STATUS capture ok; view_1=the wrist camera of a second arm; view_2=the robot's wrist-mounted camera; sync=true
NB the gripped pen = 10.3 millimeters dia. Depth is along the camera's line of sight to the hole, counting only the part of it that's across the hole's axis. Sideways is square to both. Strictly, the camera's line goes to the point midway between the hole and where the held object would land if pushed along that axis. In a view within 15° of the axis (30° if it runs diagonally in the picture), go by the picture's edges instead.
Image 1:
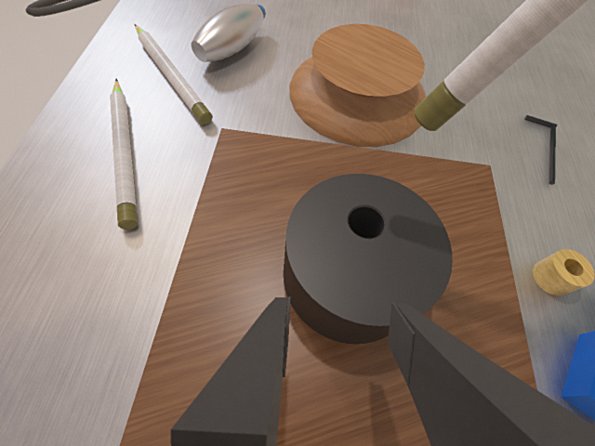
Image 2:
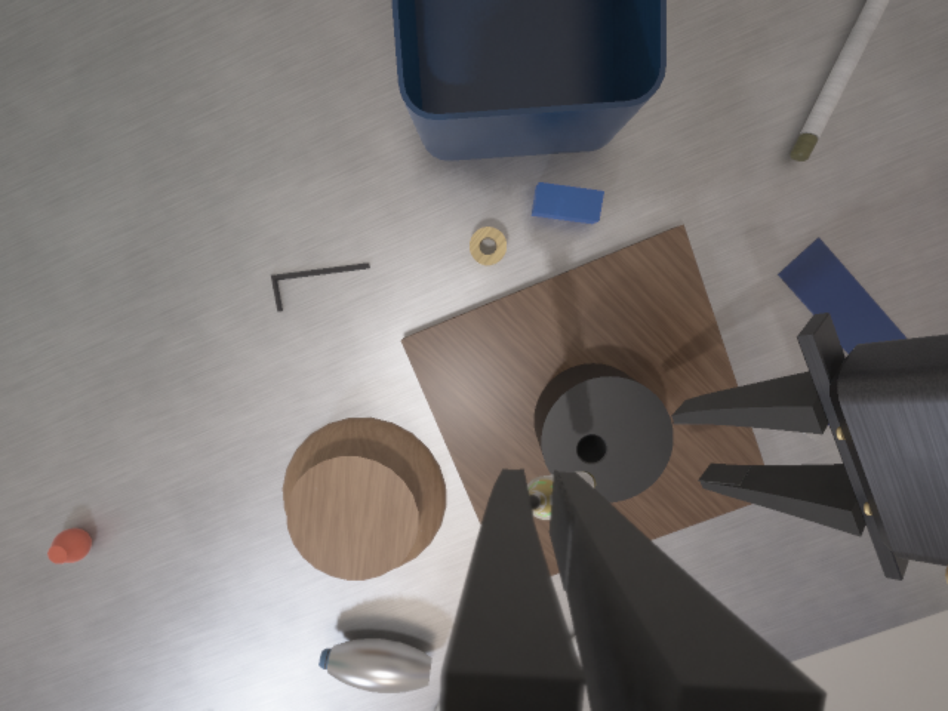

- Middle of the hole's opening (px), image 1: x=366, y=221
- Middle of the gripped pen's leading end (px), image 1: x=423, y=121
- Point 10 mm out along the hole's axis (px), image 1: x=372, y=209
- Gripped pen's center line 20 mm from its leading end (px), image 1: x=477, y=72
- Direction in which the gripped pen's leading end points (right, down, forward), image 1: [-0.50, 0.48, 0.72]
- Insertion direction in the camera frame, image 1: [-0.07, 0.49, 0.87]
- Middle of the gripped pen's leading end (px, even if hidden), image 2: x=584, y=483
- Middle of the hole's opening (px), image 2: x=591, y=449
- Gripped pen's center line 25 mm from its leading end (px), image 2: x=578, y=485
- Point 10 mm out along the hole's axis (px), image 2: x=596, y=455
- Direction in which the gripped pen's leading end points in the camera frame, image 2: [0.30, 0.21, 0.93]
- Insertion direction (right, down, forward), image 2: [0.02, -0.16, 0.99]
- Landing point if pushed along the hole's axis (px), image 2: x=566, y=446
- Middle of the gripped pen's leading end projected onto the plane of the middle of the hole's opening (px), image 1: x=381, y=200
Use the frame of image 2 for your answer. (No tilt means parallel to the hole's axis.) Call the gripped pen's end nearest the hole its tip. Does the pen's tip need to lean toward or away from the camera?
It needs to lean toward the camera.
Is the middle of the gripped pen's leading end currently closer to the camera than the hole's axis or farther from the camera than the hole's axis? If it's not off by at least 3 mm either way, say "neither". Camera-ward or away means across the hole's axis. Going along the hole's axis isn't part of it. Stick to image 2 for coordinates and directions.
Closer
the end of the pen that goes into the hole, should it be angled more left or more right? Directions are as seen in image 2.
left
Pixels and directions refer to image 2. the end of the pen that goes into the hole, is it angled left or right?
right
